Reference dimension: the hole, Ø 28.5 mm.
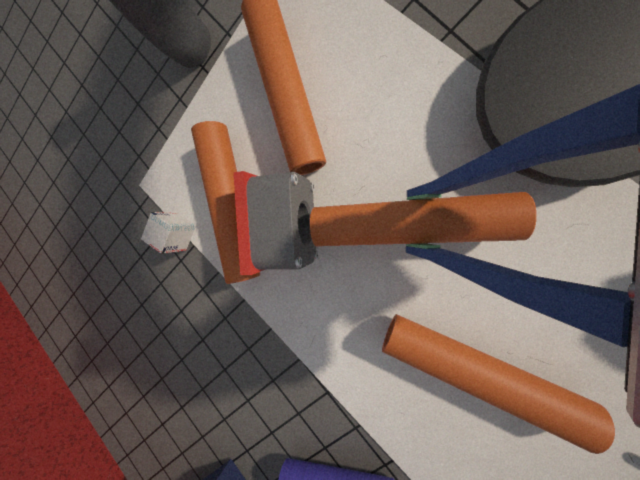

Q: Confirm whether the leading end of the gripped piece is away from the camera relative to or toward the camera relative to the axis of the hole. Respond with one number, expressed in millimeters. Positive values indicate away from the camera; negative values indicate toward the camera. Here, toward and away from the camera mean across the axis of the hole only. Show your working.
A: Tip at [316, 226], hole at [305, 223]
Gap along the axis ≈ 6.8 mm
Pushed straight in, it lands at [307, 227]
Its miss has a component of 1.1 px away from the camera
Scale that way ≈ 0.46 px/mm
Offset = 1.1 / 0.46 = 2.4 mm
So: 2.4
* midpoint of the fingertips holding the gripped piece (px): [412, 221]
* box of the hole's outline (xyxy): [298, 202, 311, 243]
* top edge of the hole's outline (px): [304, 202]
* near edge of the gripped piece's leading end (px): [310, 227]
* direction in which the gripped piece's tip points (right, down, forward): [-0.96, 0.03, 0.28]
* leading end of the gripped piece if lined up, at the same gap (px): [314, 222]
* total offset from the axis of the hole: 3.8 mm
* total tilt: 0 degrees
